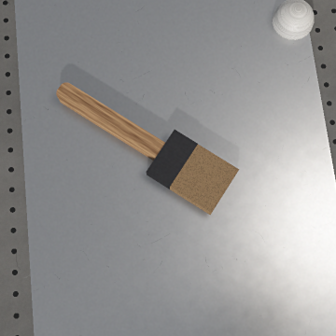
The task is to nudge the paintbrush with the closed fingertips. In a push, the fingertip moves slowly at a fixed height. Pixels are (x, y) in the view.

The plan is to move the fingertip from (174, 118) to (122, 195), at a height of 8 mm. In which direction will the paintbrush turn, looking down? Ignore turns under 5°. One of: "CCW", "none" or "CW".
CCW
